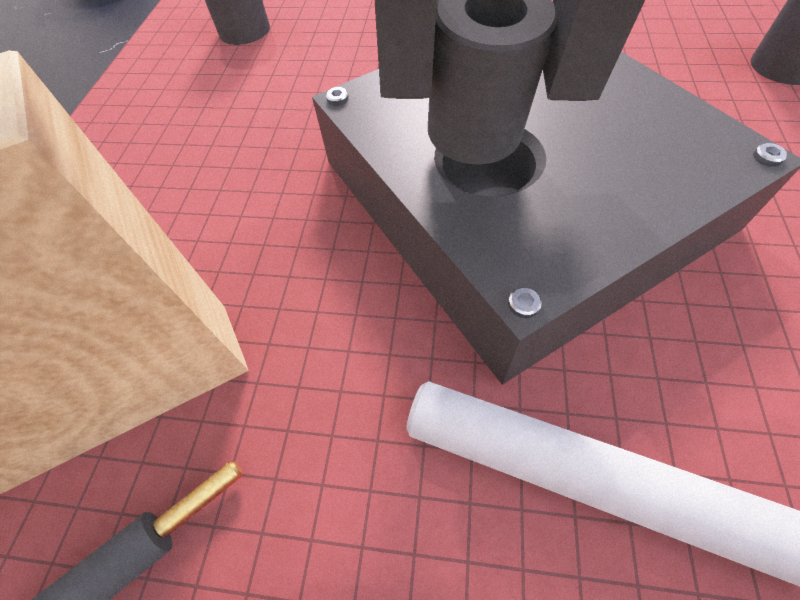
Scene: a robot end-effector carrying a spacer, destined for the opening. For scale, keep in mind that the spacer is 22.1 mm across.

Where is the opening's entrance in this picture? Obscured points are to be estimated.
[489, 155]
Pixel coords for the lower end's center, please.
[474, 128]
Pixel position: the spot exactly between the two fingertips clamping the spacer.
[485, 80]
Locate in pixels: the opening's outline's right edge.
[537, 159]
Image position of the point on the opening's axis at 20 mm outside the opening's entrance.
[500, 77]
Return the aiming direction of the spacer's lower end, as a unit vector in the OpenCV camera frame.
[0.01, 0.44, 0.90]
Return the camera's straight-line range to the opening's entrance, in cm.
11.3 cm
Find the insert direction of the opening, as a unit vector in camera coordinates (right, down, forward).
[0.06, 0.51, 0.86]
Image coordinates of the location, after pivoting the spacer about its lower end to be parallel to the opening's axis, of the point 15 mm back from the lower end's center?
[480, 66]
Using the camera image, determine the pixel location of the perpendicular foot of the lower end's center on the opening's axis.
[492, 135]
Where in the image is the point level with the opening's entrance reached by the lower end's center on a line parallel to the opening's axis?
[472, 148]
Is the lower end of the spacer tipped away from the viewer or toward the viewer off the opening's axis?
away
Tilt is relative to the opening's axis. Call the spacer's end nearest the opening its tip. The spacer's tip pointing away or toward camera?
away
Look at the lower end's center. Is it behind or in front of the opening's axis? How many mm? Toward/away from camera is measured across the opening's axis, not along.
2 mm behind
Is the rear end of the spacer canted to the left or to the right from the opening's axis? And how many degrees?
4 degrees right
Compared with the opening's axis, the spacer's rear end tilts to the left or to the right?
right
